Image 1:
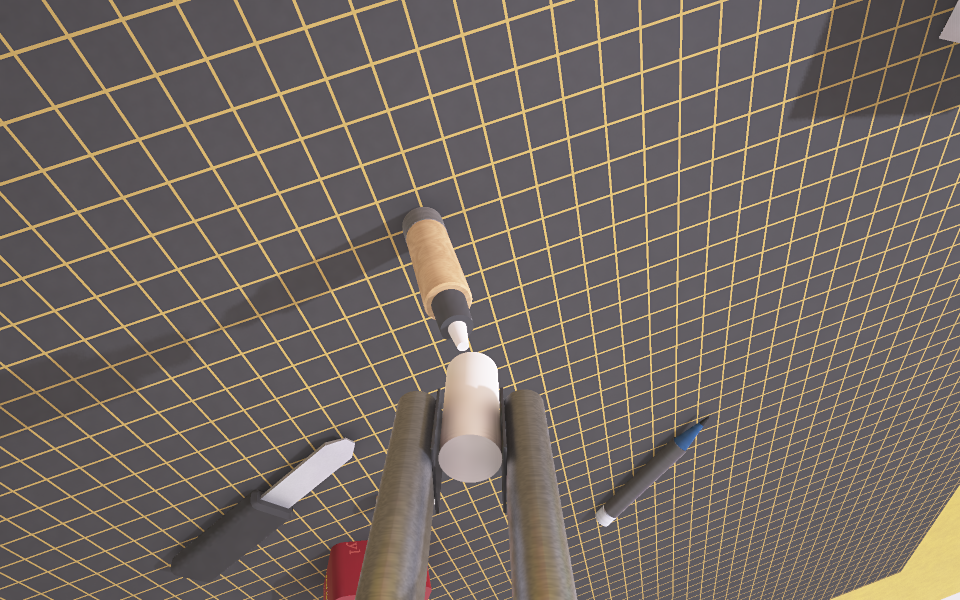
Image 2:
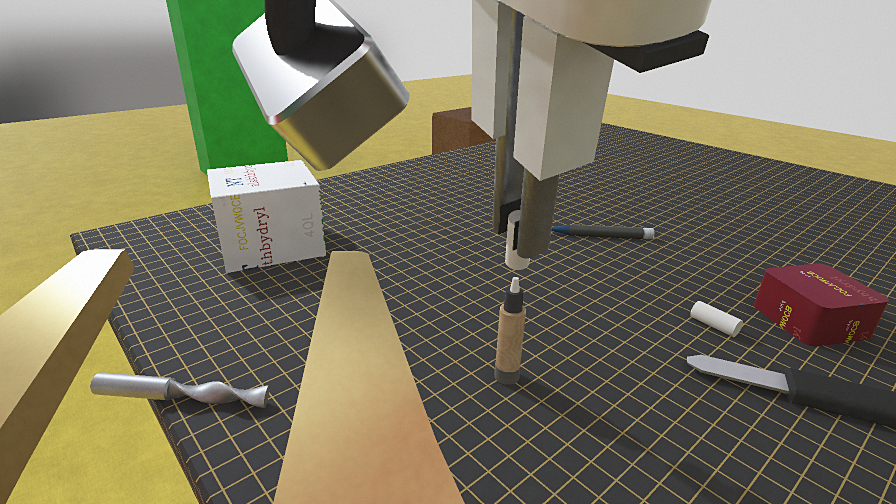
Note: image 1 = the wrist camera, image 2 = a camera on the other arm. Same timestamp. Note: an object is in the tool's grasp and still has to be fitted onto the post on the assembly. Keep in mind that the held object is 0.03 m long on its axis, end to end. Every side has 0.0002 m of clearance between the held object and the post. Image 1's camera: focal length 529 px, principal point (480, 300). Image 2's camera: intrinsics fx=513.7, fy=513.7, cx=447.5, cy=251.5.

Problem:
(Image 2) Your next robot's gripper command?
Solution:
Swing the object's rear end 17 deg away from the viewer, pivoting on its leading end. Then push it straight on.
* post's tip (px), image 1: (463, 346)
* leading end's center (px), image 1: (472, 372)
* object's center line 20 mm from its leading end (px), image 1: (471, 425)
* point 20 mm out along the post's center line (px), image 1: (481, 402)
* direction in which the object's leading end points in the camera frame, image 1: [0.00, -0.45, 0.89]
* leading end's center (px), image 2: (517, 261)
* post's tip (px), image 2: (515, 278)
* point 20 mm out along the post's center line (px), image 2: (518, 244)
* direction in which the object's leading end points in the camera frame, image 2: [0.03, 0.72, 0.69]
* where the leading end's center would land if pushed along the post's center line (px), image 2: (515, 278)
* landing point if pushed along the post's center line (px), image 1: (463, 346)
